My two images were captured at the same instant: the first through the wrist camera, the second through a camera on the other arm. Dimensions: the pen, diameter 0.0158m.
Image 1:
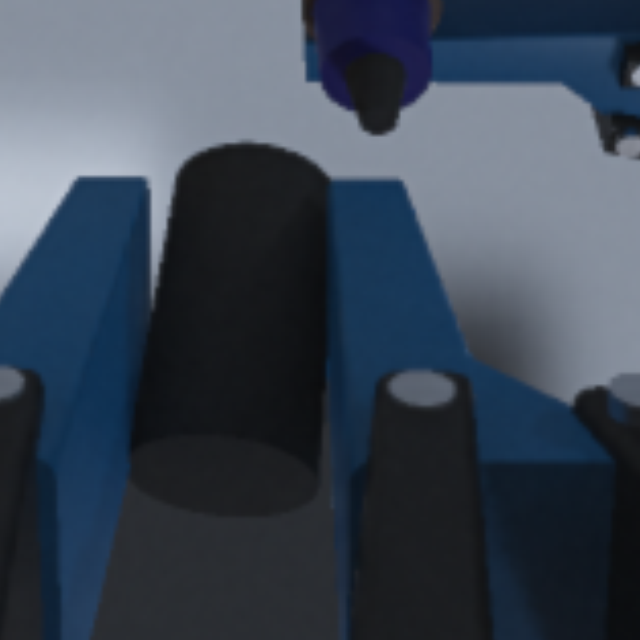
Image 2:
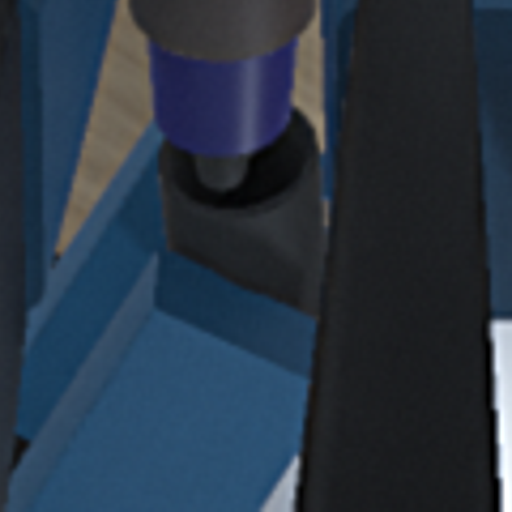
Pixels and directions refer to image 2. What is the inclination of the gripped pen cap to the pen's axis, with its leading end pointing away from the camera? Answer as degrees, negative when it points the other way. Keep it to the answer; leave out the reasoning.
-4

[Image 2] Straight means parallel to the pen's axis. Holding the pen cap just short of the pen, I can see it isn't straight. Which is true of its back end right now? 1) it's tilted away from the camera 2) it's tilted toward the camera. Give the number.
1

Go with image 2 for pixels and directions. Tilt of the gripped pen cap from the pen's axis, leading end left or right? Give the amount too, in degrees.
Left, 5 degrees

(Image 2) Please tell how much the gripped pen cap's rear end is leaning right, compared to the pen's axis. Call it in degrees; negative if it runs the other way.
5

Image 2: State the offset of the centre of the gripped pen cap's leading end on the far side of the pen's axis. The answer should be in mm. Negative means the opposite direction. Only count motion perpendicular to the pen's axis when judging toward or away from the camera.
15

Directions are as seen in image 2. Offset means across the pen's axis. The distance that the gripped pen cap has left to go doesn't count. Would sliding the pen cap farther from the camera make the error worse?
Yes
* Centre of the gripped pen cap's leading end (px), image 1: (255, 190)
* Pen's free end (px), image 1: (378, 121)
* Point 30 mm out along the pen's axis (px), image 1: (392, 339)
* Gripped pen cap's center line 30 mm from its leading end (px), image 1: (225, 445)
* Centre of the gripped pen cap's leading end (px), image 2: (238, 149)
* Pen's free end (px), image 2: (221, 172)
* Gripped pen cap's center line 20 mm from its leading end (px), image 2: (251, 283)
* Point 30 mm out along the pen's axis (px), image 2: (218, 410)
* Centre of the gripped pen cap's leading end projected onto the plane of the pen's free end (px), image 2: (239, 78)
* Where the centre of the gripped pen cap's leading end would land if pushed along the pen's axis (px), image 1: (258, 129)

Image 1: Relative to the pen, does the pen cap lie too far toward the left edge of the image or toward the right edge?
It lies too far toward the left edge.

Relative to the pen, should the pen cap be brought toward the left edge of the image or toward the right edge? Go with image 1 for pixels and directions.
It should be brought toward the right edge.
